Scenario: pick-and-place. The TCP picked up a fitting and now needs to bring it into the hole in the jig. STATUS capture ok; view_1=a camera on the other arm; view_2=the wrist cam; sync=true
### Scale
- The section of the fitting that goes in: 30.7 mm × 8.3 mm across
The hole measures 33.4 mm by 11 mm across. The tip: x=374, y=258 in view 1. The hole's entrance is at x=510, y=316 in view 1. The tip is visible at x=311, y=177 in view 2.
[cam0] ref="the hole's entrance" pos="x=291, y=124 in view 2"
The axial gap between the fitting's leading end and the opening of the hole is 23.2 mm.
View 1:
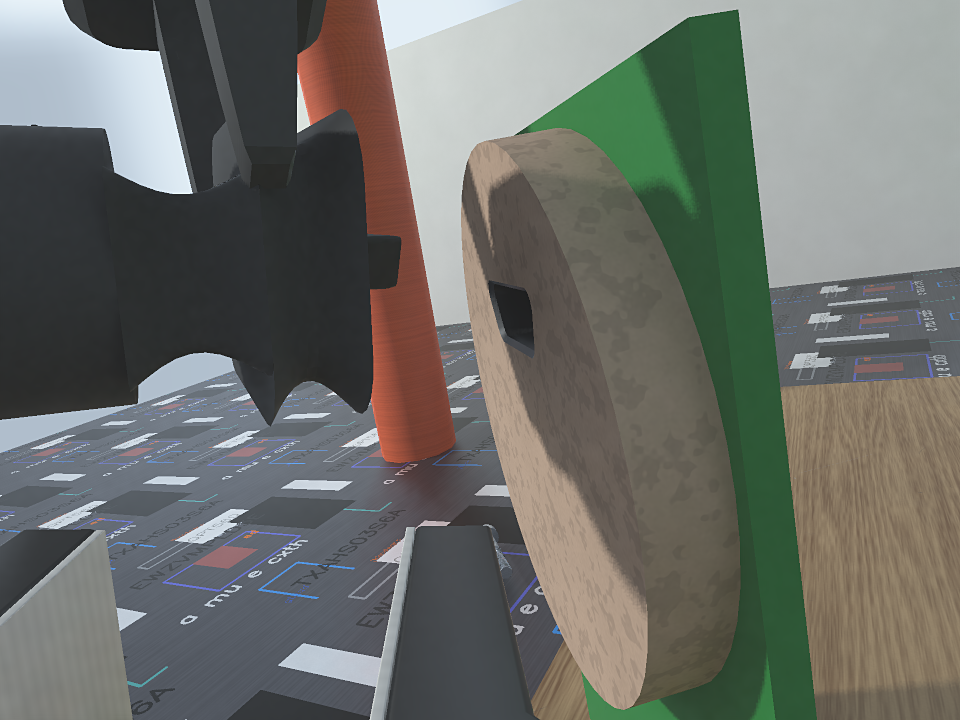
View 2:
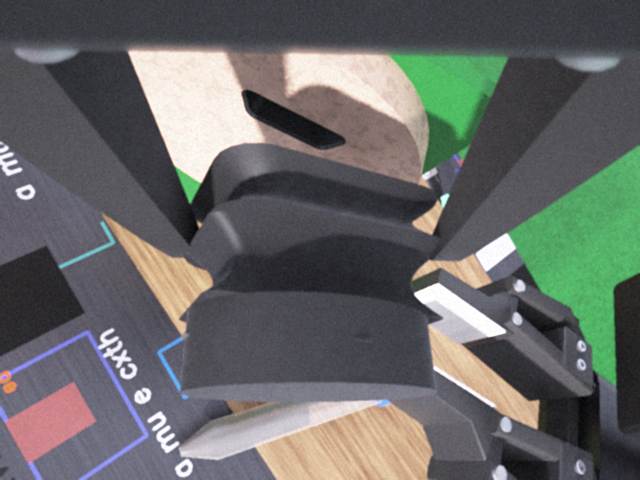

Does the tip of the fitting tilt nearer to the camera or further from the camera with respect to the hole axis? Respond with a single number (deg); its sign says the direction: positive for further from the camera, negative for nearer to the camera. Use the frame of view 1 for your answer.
15
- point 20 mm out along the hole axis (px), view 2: x=272, y=177
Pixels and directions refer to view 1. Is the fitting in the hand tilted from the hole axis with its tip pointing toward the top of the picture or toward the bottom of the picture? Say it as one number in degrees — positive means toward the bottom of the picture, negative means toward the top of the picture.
8
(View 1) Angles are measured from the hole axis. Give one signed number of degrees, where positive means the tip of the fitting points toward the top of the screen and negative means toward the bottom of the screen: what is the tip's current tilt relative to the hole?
-8
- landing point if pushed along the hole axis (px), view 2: x=333, y=109
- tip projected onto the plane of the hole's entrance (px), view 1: x=504, y=232
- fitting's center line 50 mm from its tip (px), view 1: x=33, y=272
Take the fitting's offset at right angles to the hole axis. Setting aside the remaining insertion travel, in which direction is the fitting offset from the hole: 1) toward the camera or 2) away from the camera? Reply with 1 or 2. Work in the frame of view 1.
1
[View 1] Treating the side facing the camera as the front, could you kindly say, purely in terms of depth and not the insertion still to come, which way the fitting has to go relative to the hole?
Toward the back
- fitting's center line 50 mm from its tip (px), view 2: x=316, y=369
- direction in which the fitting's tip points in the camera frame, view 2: [-0.03, -0.91, 0.41]
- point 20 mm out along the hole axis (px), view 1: x=408, y=339
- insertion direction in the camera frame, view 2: [0.26, -0.89, 0.36]
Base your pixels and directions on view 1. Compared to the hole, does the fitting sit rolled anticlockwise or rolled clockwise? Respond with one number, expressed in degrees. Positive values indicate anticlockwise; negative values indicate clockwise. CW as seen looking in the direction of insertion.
-4
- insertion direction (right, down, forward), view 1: [0.96, -0.22, 0.15]
